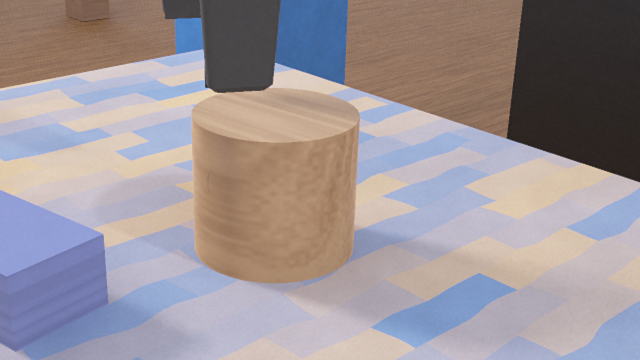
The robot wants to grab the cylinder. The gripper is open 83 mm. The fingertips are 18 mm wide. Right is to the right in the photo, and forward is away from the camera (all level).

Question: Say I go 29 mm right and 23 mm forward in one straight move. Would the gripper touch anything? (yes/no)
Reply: no
